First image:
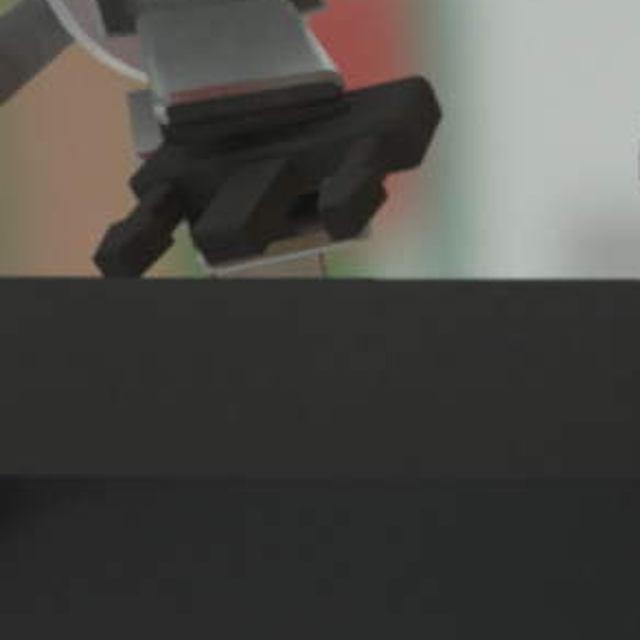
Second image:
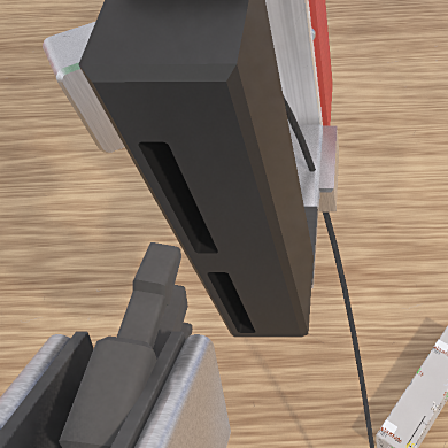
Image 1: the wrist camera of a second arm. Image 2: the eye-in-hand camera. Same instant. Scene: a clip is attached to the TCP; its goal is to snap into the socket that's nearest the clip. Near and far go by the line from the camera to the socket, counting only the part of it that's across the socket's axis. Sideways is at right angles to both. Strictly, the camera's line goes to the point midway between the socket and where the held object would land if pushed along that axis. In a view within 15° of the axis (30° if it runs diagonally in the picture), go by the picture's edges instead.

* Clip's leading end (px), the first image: [224, 246]
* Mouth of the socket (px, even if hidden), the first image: [151, 324]
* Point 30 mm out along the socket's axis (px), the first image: [261, 197]
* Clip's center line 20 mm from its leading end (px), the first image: [277, 168]
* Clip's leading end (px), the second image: [174, 292]
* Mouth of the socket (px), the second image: [183, 205]
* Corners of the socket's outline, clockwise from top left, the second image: [136, 141], [167, 141], [219, 253], [196, 253]
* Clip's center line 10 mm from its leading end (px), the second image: [158, 341]
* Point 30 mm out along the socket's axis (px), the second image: [154, 336]
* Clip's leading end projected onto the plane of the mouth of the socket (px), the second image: [193, 199]
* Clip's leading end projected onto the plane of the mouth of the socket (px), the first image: [139, 345]
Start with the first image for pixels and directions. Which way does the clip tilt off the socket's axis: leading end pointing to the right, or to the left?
Right
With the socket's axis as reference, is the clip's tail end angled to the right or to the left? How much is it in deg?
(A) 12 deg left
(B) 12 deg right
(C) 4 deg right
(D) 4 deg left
D
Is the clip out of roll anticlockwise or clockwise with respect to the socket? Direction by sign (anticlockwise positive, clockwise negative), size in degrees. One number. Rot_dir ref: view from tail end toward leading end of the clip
-13
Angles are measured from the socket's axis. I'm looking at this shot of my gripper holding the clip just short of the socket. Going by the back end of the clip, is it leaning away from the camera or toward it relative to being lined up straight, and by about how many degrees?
Toward the camera, 2°
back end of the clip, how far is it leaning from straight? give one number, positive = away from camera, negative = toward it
-2°
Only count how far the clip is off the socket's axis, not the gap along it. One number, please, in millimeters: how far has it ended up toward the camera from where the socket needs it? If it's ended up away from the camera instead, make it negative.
-3.3 mm
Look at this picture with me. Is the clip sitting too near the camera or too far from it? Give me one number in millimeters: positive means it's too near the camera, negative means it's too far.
-3.3 mm
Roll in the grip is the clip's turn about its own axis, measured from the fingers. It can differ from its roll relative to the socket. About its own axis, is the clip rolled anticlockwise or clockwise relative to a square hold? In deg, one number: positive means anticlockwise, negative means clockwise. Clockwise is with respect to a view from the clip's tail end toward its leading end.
-13
